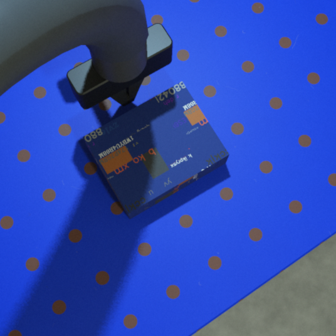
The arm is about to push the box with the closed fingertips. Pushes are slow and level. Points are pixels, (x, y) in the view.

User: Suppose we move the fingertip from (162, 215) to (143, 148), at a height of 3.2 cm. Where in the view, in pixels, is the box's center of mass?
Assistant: (156, 150)

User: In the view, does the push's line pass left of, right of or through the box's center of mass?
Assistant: Left of it

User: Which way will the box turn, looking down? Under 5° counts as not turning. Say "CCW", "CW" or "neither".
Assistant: CW
